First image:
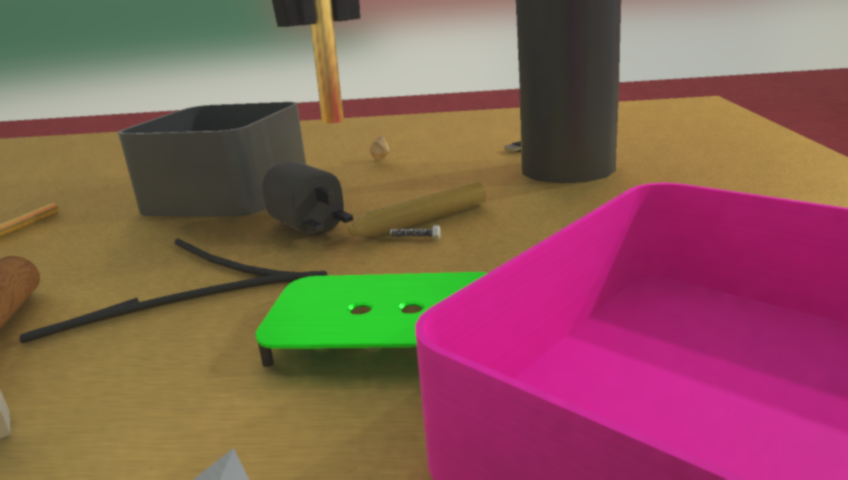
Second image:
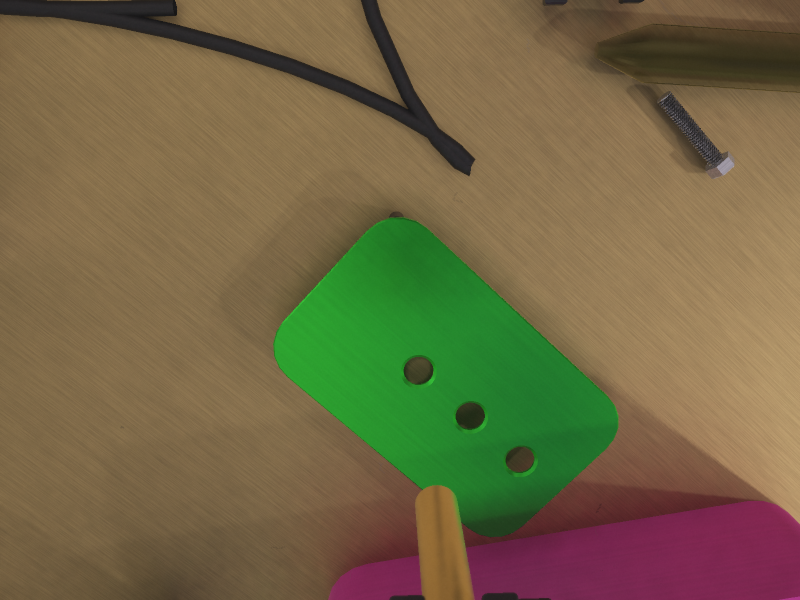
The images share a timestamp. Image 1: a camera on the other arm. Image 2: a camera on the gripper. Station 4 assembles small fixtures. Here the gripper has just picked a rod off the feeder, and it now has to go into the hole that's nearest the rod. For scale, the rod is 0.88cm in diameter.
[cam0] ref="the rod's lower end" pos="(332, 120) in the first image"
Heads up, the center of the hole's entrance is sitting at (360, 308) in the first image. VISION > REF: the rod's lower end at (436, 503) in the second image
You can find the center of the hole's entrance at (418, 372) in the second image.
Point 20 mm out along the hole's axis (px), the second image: (421, 395)
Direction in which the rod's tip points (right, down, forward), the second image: [-0.02, -0.29, 0.96]
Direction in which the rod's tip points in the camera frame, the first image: [0.05, 0.91, 0.41]
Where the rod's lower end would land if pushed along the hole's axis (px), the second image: (418, 365)

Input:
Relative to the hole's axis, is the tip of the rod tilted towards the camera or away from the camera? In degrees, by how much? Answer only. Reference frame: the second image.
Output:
Towards, 2°

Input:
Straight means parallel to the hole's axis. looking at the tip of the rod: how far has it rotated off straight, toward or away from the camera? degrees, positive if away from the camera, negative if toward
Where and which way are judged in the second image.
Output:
-2°
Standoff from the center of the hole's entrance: 84.7 mm
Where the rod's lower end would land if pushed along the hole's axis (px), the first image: (357, 306)

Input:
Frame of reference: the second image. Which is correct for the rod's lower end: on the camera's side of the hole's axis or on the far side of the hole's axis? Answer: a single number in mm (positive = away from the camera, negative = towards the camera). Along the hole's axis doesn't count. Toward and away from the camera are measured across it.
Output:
-2.3

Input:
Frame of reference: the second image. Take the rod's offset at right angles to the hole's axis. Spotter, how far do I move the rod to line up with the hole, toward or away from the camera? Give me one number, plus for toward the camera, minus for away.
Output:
-2.3 mm
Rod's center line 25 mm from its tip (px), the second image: (446, 583)
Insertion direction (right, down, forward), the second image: [-0.02, -0.25, 0.97]
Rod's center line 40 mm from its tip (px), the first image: (321, 15)
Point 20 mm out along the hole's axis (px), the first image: (355, 268)
